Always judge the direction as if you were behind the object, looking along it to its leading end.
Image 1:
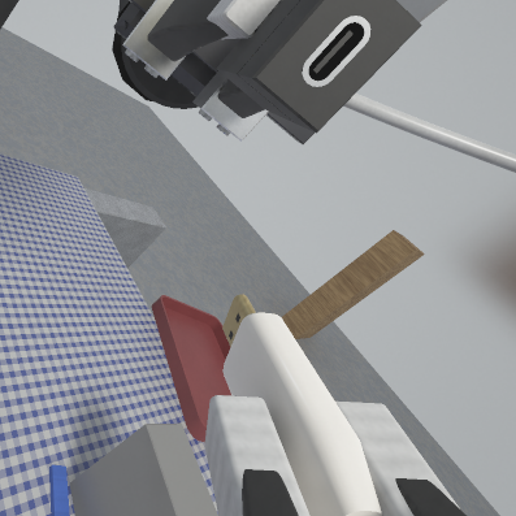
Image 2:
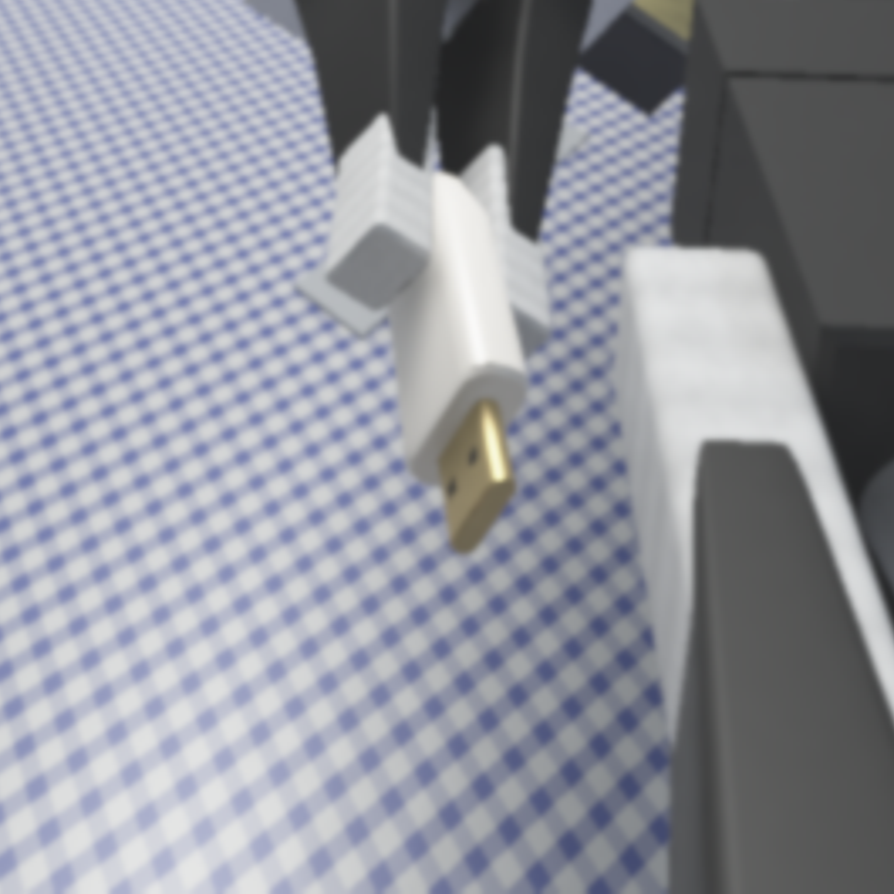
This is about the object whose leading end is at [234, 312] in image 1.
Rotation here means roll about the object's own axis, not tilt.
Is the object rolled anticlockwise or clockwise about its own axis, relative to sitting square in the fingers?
clockwise
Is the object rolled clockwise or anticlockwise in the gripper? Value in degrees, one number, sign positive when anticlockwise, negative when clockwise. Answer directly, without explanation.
-10
